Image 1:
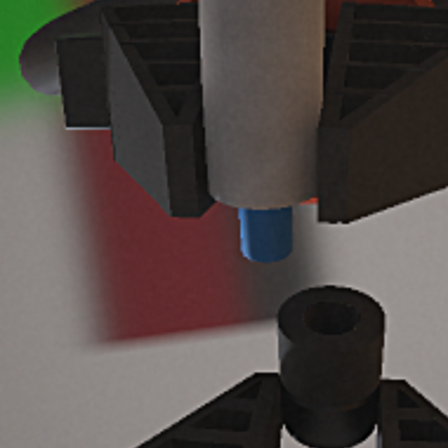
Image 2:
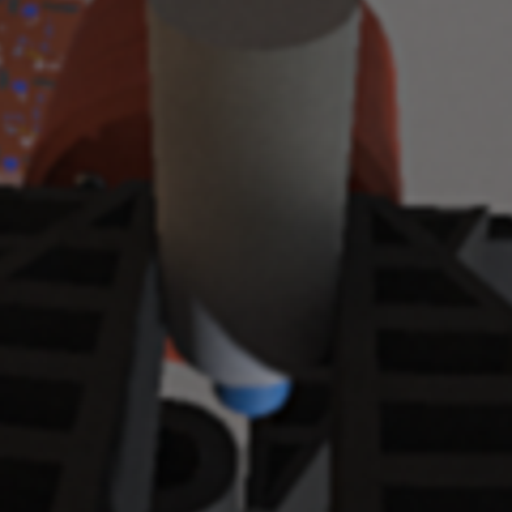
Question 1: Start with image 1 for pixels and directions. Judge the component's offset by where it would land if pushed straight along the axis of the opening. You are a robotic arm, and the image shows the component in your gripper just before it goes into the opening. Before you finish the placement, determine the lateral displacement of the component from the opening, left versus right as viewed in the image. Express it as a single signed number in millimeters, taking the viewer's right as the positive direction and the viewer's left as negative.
-10 mm

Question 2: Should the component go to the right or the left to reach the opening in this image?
The right

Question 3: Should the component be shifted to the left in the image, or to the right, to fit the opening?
It should be shifted to the right.

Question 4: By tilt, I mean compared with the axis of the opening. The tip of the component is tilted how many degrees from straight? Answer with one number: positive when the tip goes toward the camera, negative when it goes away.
+2.7°

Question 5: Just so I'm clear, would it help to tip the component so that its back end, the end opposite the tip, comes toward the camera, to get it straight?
Yes
